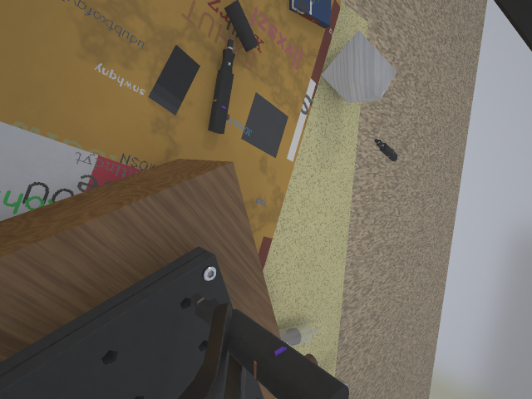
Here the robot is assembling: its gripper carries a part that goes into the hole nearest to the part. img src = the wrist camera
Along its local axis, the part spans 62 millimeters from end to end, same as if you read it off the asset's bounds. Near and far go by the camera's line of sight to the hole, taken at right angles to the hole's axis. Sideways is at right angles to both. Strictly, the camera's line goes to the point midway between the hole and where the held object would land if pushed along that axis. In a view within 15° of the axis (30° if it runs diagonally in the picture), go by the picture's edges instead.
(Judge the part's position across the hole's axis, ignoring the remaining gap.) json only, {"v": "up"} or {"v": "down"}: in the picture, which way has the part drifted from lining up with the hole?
{"v": "up"}
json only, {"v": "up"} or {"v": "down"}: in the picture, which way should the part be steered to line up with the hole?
{"v": "down"}
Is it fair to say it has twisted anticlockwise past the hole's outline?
No
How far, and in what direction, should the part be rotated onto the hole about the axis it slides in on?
18 degrees counterclockwise
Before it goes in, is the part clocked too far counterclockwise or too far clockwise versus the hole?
clockwise
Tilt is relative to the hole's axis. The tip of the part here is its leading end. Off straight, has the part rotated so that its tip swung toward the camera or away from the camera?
Away from the camera
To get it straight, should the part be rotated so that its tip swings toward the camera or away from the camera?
Toward the camera
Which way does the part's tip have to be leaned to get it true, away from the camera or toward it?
Toward
